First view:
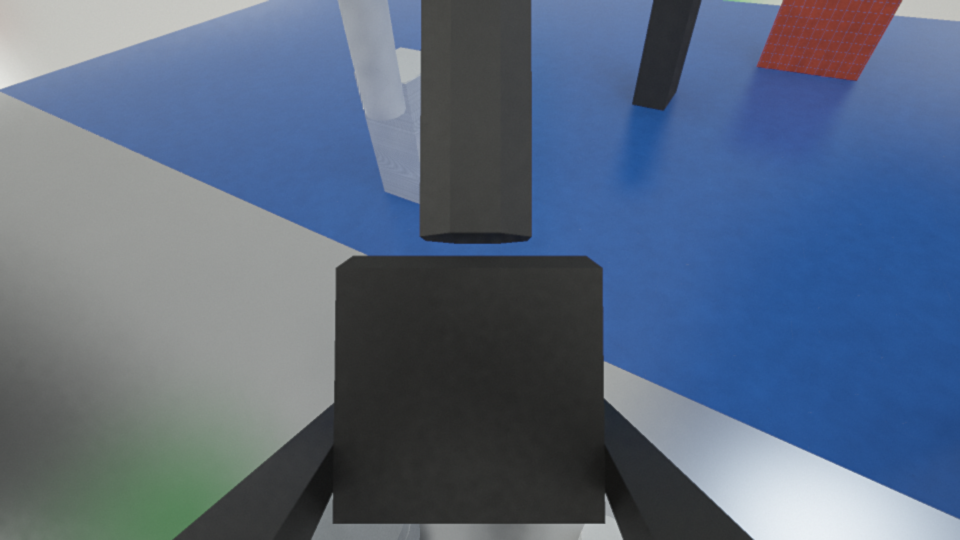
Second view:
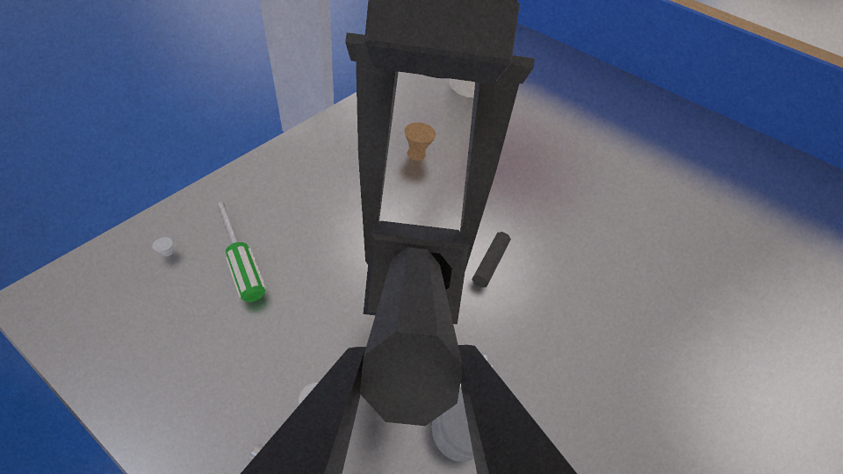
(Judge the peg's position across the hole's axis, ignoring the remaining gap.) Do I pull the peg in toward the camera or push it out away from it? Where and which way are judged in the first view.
Push it out away from the camera, 2.3 mm.
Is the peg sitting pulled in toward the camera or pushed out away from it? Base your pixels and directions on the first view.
Pulled in toward the camera, 2.3 mm.
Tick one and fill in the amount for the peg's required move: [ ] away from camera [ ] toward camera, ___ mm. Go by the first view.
Away from camera, 2.3 mm
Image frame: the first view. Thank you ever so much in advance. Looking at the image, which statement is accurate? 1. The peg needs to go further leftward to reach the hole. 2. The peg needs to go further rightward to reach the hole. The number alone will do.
1
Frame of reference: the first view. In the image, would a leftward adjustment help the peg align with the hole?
Yes
